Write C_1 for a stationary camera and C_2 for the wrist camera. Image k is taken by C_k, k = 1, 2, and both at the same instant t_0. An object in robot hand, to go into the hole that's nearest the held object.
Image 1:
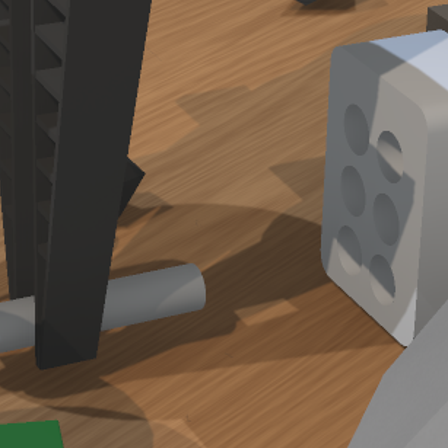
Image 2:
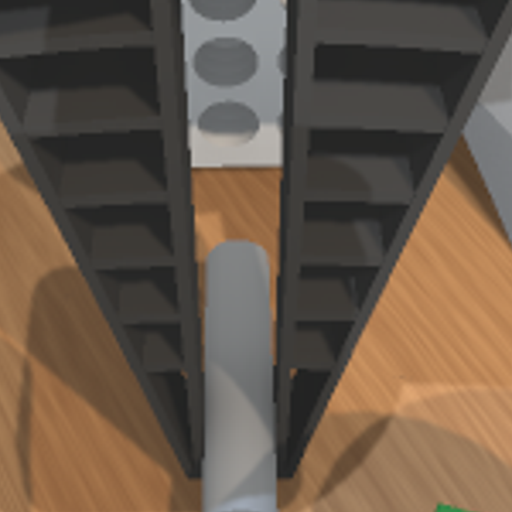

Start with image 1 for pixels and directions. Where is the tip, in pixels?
[195, 286]
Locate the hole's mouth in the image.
[349, 251]
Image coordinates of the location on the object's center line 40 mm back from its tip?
[21, 323]
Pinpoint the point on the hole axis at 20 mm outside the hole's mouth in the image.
[270, 267]
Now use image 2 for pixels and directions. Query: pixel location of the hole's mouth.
[228, 124]
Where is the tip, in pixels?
[237, 261]
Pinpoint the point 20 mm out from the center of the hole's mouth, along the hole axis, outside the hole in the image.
[228, 189]
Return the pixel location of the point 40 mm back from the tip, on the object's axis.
[239, 460]
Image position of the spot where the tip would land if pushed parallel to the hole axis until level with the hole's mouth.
[235, 124]
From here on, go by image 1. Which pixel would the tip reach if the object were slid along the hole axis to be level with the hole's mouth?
[352, 253]
